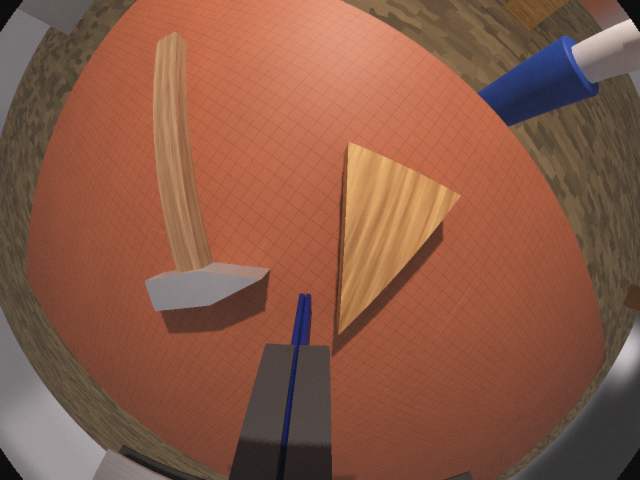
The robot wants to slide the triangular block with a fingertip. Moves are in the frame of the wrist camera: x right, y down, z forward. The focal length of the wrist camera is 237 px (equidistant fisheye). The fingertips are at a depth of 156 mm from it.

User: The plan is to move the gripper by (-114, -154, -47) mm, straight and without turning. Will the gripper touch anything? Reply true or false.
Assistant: true

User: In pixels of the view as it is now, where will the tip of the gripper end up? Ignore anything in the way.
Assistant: (144, 83)
